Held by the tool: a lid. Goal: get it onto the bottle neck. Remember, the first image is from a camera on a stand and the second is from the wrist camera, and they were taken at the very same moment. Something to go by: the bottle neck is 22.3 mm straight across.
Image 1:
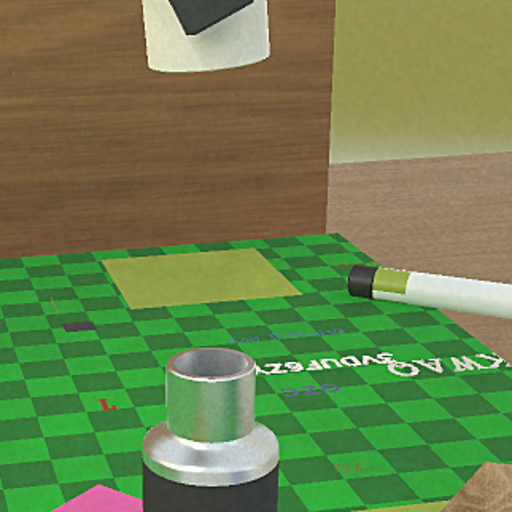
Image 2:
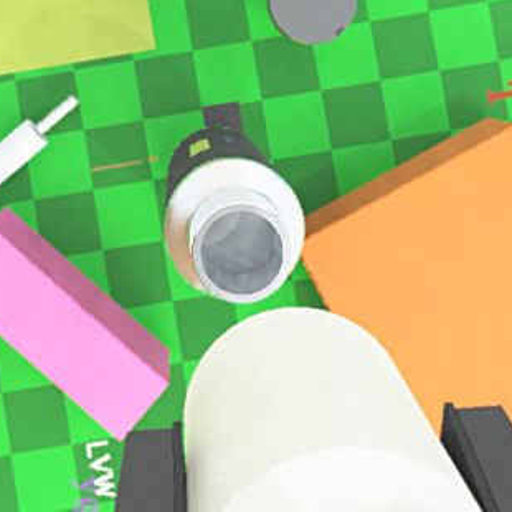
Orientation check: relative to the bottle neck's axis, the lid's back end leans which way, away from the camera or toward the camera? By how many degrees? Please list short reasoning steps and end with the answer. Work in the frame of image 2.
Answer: If it were straight, the lid would be seen about 26° from end-on
It's seen about 31° from end-on
Its back end leans 31 - 26 = 5° away from the camera, so its leading end points toward the camera
So: Away, 5°

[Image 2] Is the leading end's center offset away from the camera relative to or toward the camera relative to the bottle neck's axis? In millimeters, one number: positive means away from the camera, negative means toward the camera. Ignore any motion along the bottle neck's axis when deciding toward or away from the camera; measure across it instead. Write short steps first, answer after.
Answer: Image 2: leading end at (295, 416), bottle neck at (242, 252)
Image 1: leading end at (208, 60), bottle neck at (211, 362)
Let g be the gap along the axis, d the offset away from image 2's camera, and s the offset to the right in image 2
s ≈ -0.1 mm
In image 2 it looks 20.2 mm out along the axis: 0.26 g + 0.97 d = 20.2
In image 1 it looks 68.2 mm out along the axis: 0.93 g - 0.15 d - 0.34 s = 68.2
Solving: g = 73.5 mm, d = 1.1 mm
So: 1.1

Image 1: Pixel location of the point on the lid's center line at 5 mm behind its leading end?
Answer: (207, 38)

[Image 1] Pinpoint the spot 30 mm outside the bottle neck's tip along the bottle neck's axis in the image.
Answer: (211, 246)

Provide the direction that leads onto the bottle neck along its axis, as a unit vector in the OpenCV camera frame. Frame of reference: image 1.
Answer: [0.02, 0.92, 0.38]

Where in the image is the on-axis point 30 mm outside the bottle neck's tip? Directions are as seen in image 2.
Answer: (256, 296)

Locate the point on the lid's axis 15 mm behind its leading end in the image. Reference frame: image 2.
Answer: (318, 496)

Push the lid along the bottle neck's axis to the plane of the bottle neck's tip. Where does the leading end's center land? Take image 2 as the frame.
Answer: (243, 257)

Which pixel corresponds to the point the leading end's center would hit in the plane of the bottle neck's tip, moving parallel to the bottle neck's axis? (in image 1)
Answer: (207, 363)

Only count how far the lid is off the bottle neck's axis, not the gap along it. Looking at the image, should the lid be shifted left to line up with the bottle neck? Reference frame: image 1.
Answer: No
